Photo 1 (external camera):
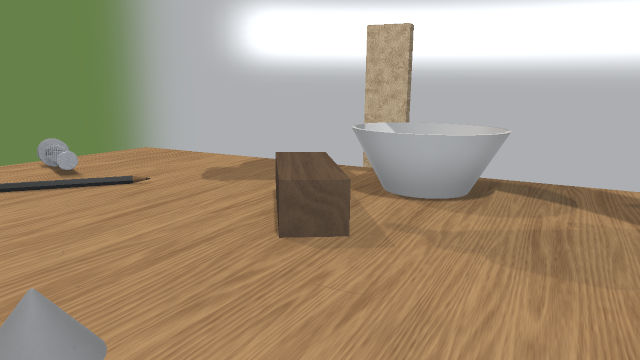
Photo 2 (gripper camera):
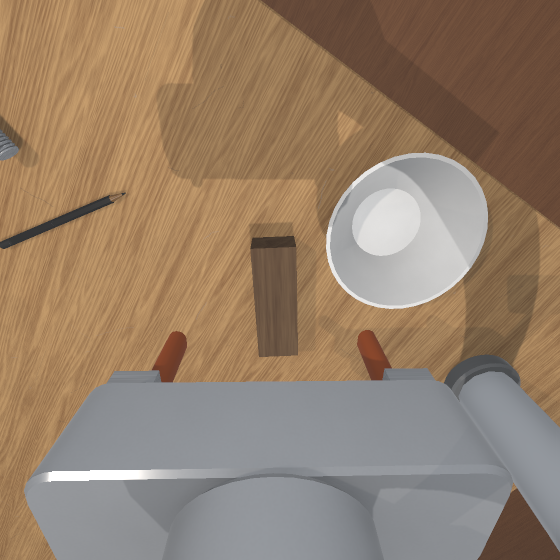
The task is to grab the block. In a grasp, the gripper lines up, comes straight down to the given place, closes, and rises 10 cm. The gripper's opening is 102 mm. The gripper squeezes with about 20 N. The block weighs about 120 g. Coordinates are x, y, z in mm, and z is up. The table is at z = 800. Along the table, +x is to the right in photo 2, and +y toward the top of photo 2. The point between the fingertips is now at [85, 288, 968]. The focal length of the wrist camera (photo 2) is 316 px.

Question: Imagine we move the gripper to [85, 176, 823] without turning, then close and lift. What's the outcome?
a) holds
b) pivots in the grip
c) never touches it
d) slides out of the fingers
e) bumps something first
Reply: a
